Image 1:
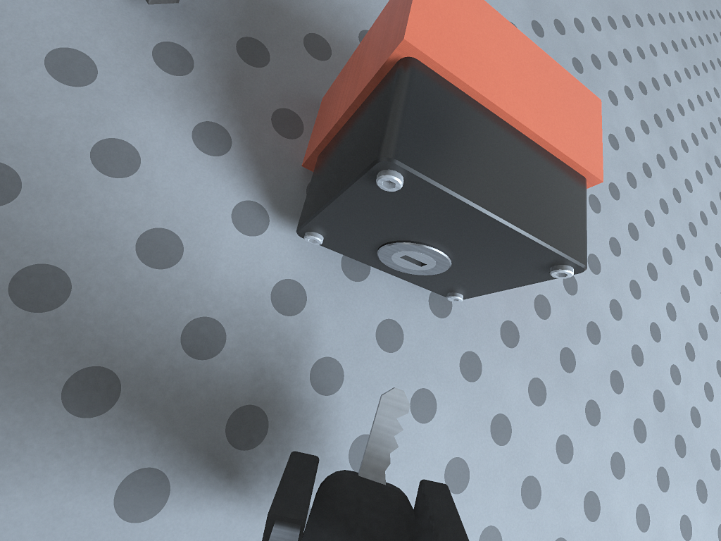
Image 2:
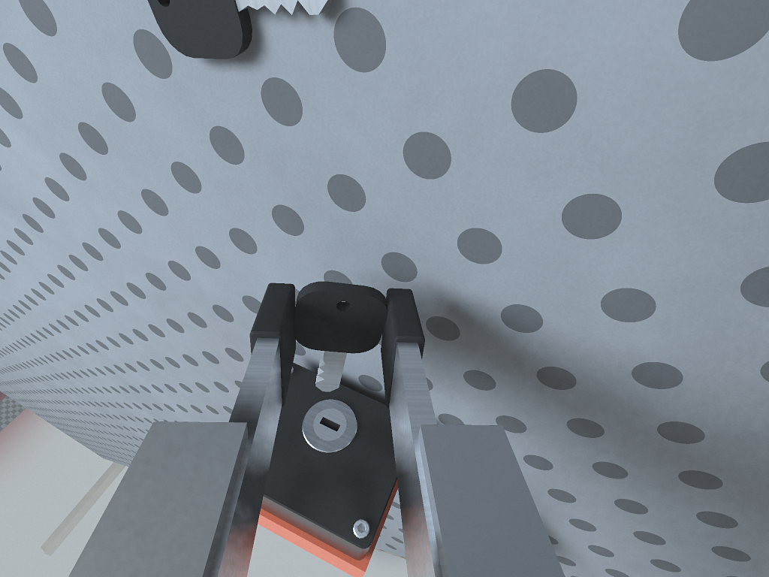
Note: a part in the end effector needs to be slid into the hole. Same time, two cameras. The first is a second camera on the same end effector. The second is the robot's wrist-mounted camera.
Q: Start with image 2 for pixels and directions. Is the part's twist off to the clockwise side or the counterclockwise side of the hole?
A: counterclockwise

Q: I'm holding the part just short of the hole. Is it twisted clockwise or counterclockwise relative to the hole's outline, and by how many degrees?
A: Counterclockwise, 25 degrees.

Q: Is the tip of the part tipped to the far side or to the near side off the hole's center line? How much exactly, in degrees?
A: 6 deg to the near side

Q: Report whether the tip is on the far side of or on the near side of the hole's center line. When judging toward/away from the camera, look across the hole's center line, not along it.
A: Near side

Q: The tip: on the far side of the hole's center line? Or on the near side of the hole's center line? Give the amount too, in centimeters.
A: 0.3 cm to the near side

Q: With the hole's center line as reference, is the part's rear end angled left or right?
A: Right

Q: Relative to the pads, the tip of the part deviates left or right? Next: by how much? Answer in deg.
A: 6 deg left

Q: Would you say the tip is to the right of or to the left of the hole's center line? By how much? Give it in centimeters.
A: 0.2 cm left

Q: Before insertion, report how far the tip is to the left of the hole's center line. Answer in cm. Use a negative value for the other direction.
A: +0.2

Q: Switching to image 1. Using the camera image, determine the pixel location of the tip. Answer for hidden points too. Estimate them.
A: (398, 388)

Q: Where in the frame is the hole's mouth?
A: (413, 260)

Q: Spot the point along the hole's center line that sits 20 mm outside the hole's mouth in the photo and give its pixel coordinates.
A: (403, 322)

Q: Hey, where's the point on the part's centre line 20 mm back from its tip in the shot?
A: (377, 465)

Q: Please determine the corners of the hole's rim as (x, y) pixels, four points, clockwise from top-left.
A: (399, 257), (405, 254), (427, 264), (421, 266)

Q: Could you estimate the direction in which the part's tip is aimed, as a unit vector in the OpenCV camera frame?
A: [0.30, -0.92, 0.25]

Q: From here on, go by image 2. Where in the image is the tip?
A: (326, 388)

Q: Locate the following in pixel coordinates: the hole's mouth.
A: (330, 424)

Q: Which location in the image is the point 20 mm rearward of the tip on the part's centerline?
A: (333, 353)

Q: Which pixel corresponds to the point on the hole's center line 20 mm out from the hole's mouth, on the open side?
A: (330, 404)

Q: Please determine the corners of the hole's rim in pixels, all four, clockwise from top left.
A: (323, 416), (340, 425), (337, 431), (319, 423)

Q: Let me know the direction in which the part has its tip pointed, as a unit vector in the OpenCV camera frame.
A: [-0.20, 0.71, 0.67]

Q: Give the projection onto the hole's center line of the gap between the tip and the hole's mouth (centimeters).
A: 3.9

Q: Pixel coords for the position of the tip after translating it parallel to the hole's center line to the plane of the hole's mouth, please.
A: (326, 431)

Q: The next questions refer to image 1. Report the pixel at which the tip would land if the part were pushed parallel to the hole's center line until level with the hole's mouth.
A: (419, 258)
